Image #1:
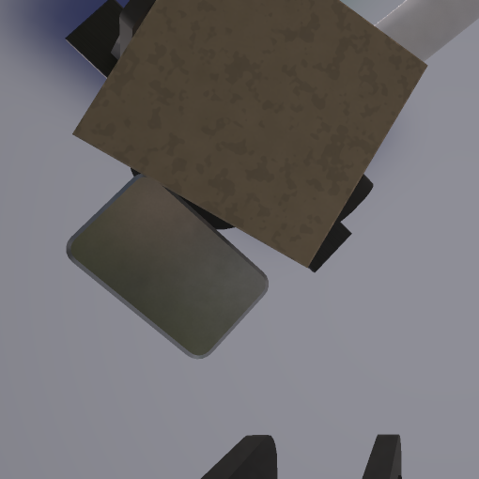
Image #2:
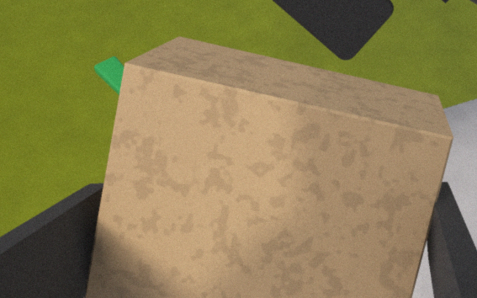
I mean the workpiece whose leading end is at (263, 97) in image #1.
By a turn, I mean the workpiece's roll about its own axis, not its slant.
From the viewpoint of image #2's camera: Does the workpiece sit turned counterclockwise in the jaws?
no
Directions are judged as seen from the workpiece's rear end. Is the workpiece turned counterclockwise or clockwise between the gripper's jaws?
clockwise
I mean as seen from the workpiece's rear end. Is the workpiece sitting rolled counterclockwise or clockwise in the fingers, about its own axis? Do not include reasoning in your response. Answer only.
clockwise
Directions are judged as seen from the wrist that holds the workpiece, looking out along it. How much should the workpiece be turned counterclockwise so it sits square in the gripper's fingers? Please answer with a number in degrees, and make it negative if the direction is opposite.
13
